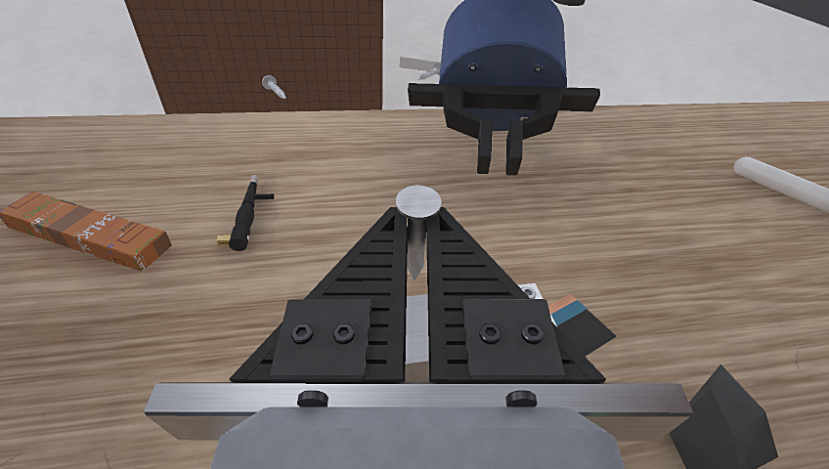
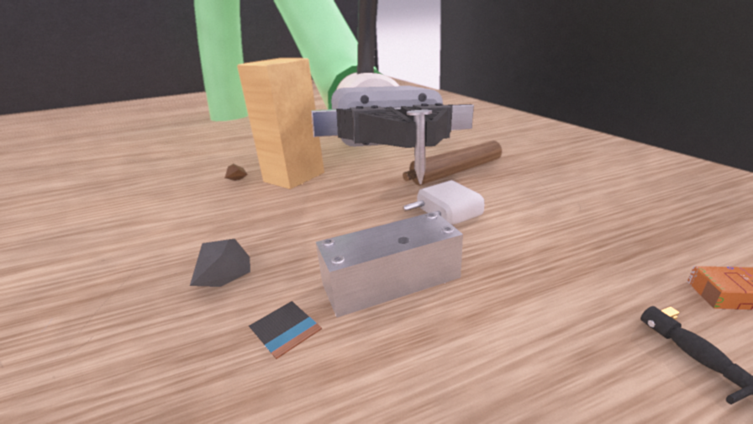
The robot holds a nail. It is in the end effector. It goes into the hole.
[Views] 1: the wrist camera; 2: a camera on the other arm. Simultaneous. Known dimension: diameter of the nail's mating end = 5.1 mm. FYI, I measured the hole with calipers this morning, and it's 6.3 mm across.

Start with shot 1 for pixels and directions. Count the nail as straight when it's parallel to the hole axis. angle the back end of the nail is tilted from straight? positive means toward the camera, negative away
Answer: +7°

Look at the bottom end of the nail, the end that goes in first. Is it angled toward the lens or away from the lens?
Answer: away

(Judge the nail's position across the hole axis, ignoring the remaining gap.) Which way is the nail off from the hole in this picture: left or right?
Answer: left

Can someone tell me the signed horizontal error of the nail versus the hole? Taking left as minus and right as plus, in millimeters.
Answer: -10.3 mm

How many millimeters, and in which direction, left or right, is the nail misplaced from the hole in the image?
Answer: 10.3 mm, left

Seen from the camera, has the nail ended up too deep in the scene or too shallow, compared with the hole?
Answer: Too shallow
